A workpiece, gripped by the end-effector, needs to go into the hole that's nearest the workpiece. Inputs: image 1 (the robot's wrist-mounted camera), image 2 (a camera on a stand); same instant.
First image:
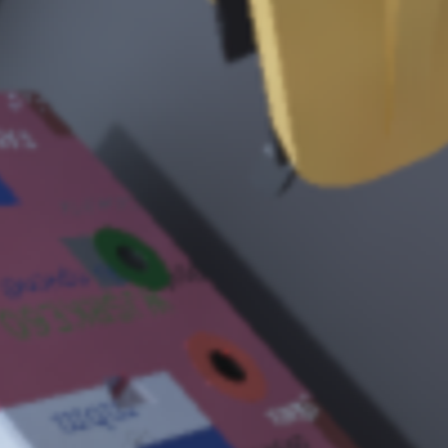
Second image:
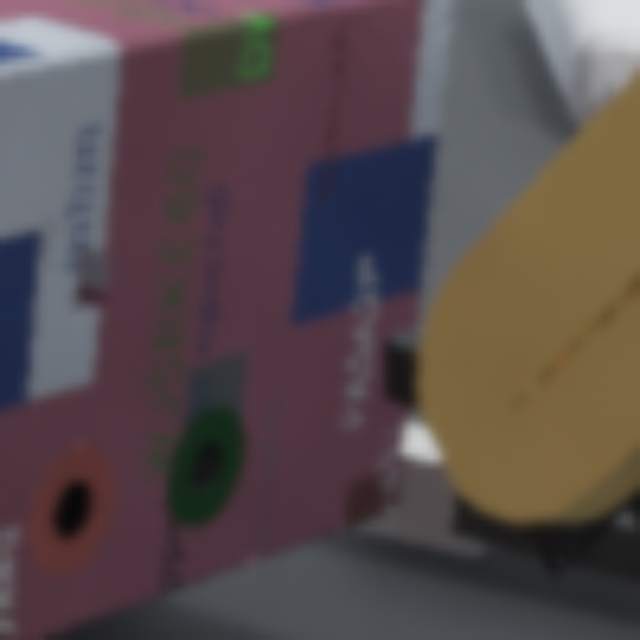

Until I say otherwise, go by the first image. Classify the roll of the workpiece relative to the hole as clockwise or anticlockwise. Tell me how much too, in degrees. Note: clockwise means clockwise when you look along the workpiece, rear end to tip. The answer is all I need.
Anticlockwise, 19°
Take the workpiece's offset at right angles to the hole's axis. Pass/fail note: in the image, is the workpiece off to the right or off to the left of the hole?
Off to the left
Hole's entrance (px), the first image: (126, 391)
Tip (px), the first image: (265, 187)
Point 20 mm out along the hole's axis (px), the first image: (241, 238)
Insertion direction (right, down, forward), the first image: [-0.57, 0.76, 0.32]
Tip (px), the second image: (394, 358)
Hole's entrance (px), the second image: (91, 282)
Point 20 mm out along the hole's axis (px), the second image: (318, 352)
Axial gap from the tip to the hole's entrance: 2.58 cm
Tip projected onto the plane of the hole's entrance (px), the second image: (99, 268)
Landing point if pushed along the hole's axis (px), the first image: (114, 386)
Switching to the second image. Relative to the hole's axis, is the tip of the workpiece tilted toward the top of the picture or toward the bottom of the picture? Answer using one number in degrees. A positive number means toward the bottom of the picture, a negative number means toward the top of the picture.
-2
